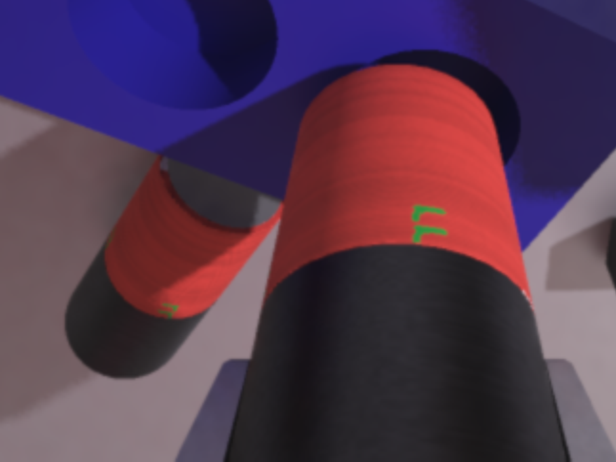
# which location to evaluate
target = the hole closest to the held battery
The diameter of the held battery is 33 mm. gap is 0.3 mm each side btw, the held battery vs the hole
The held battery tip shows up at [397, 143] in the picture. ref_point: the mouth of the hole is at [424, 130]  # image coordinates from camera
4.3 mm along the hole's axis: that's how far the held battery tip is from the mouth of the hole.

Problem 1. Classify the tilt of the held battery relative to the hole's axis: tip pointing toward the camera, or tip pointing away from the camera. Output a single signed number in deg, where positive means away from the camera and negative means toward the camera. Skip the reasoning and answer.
-1.2

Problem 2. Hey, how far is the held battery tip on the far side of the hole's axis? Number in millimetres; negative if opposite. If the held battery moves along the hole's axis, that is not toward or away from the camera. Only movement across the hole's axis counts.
-0.6

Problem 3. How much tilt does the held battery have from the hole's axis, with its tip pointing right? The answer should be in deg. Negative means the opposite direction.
-1.9

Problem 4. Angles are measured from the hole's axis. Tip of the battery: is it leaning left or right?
Left.

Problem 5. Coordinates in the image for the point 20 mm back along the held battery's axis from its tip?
[397, 243]

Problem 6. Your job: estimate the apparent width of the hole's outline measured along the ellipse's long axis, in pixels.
192 px

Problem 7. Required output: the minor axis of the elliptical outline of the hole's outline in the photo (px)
149 px

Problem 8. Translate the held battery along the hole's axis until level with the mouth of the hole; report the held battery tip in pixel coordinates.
[398, 127]

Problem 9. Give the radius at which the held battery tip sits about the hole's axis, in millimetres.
4.6 mm
